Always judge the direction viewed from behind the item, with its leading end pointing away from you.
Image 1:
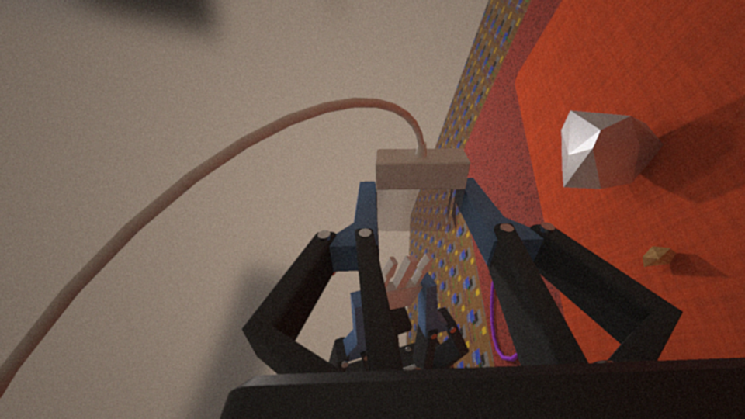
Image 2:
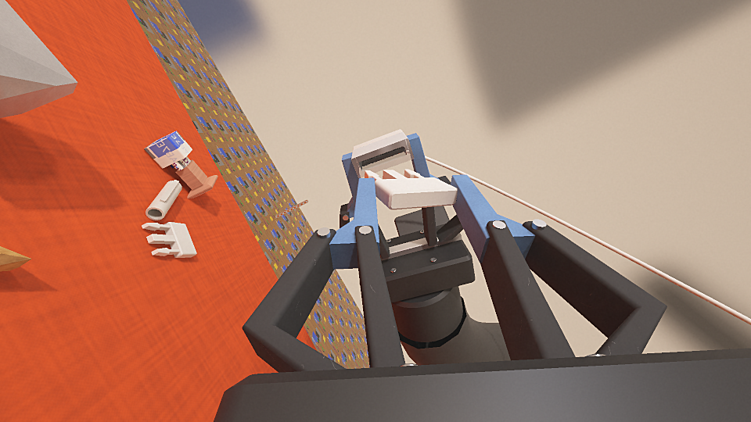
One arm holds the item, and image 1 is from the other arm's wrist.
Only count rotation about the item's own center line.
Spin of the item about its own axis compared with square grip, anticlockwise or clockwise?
Clockwise

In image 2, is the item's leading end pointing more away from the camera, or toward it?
Away

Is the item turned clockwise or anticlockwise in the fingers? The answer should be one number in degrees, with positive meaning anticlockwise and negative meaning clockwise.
-5

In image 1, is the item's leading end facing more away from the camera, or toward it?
Toward
